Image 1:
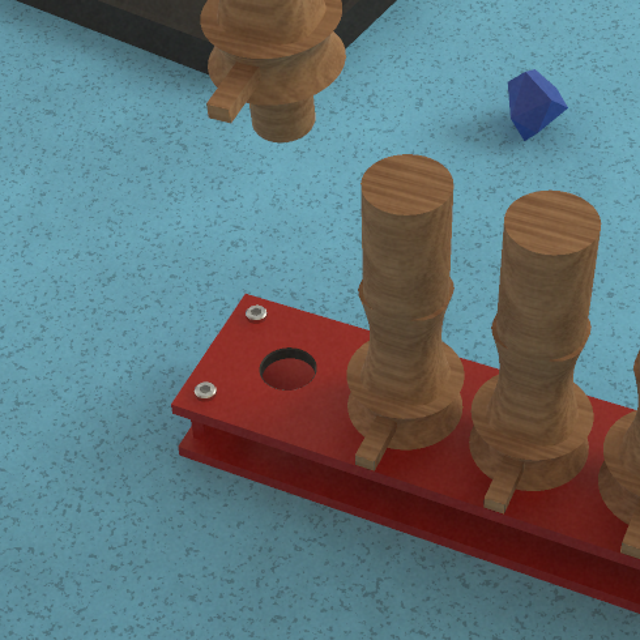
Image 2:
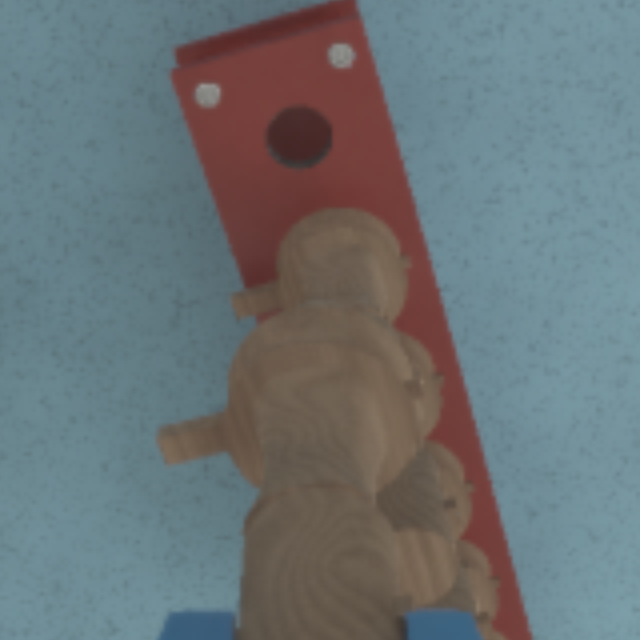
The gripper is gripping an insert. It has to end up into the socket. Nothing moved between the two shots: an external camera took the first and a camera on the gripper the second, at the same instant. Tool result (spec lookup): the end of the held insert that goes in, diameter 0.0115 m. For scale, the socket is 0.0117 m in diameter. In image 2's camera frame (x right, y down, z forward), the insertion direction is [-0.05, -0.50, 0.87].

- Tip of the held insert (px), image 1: (284, 122)
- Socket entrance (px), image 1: (288, 368)
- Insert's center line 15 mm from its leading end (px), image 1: (276, 55)
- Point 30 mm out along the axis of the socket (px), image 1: (280, 268)
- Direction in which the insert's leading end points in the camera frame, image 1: [0.10, 0.63, 0.77]
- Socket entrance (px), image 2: (299, 137)
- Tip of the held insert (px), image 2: (319, 335)
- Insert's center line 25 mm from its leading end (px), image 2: (319, 433)
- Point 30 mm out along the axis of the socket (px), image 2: (306, 202)
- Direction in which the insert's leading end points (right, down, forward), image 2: [0.00, -0.50, 0.87]
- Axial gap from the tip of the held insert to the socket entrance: 6.8 cm
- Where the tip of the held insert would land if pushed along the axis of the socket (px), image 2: (299, 156)
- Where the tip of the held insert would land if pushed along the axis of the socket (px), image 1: (301, 376)

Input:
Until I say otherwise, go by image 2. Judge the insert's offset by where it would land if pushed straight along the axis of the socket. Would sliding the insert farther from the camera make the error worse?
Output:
Yes

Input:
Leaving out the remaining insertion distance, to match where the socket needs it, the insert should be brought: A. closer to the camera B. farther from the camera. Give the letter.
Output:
A

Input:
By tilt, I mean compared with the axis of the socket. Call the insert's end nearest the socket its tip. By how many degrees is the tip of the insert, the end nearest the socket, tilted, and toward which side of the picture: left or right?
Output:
3° to the right

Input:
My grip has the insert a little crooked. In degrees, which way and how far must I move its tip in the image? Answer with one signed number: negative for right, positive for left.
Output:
3°
